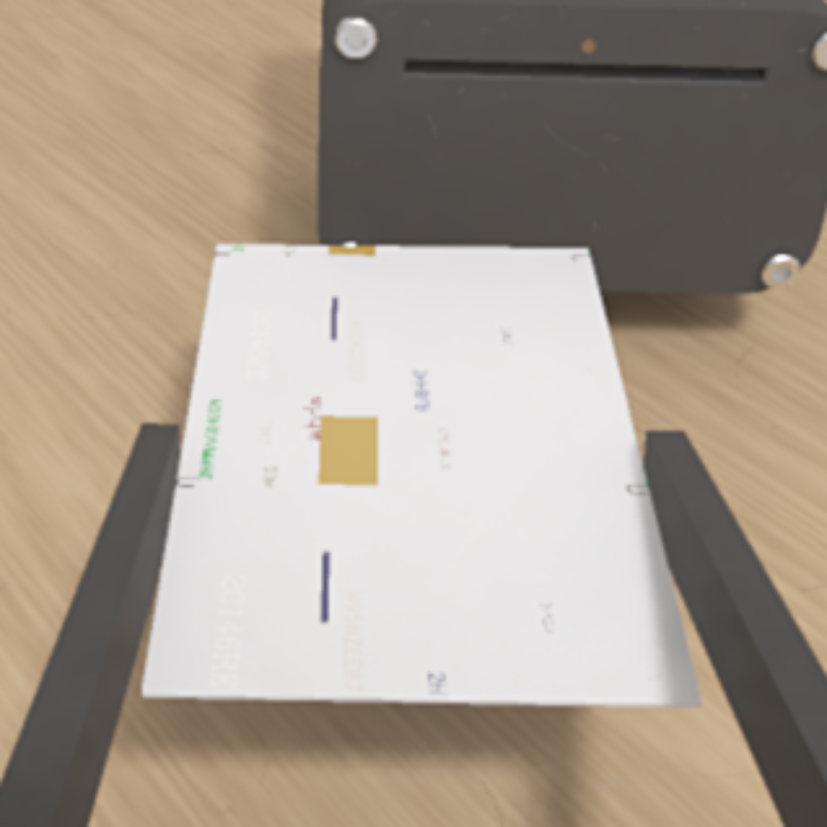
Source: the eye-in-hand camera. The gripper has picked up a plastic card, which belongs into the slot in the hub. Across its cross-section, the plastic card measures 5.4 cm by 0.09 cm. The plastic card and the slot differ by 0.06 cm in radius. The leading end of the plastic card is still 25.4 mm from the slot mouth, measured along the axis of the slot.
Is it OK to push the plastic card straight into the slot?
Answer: Not yet. Shift the plastic card 31 mm right and 10 mm towards the camera. Then push it straight in.

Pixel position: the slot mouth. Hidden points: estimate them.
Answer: (584, 72)

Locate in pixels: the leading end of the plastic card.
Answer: (401, 248)

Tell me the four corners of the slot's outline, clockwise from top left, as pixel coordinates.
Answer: (407, 61), (764, 70), (761, 82), (406, 73)

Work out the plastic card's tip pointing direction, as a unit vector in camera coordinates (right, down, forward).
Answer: [0.03, -0.58, 0.81]

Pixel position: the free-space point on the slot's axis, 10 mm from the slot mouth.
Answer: (593, 99)

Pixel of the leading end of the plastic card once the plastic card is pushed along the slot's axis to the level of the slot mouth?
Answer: (398, 168)
